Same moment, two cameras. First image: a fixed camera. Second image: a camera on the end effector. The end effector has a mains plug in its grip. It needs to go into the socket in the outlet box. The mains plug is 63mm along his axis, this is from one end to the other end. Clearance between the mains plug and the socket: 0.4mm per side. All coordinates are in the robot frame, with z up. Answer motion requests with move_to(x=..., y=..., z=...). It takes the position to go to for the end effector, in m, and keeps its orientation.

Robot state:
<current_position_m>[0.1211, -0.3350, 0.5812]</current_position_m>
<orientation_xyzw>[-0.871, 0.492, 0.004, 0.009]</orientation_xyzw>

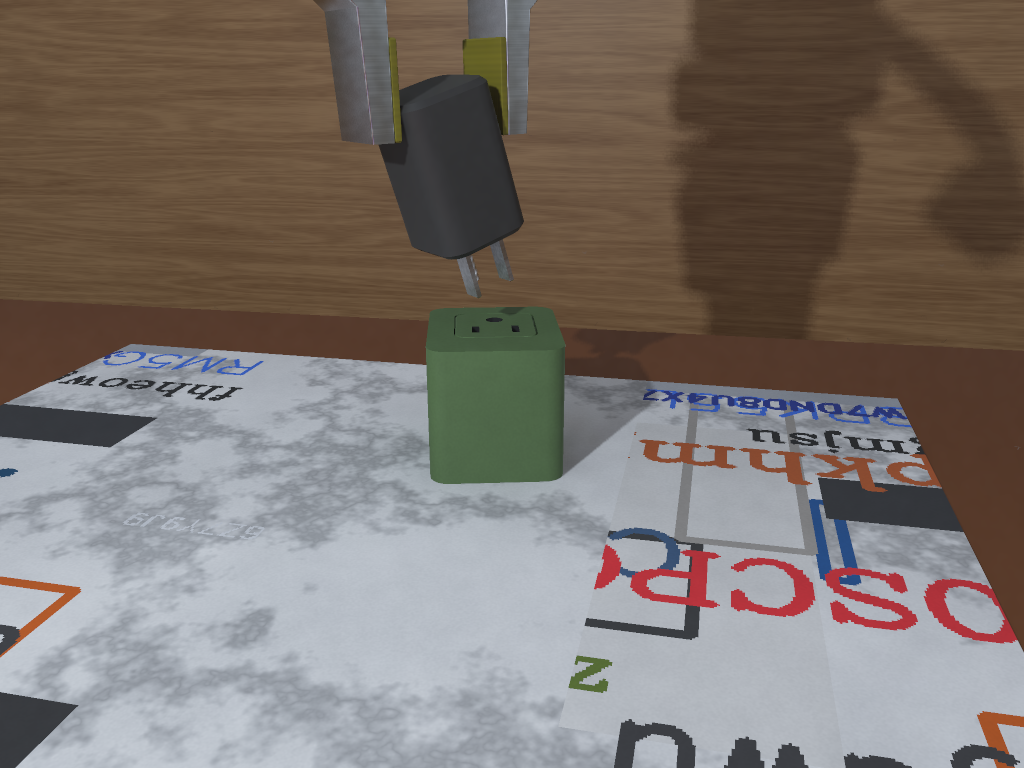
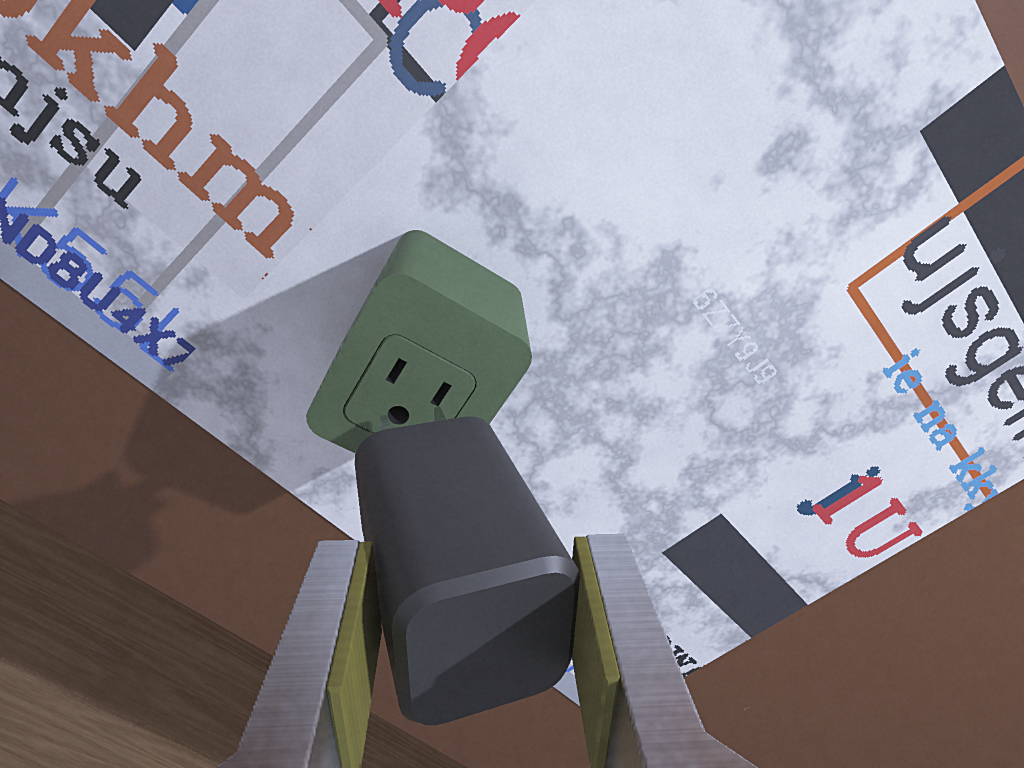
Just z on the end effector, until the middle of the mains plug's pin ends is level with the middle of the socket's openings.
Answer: move_to(x=0.1211, y=-0.3350, z=0.5686)
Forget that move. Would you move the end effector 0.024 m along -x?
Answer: move_to(x=0.0971, y=-0.3350, z=0.5812)
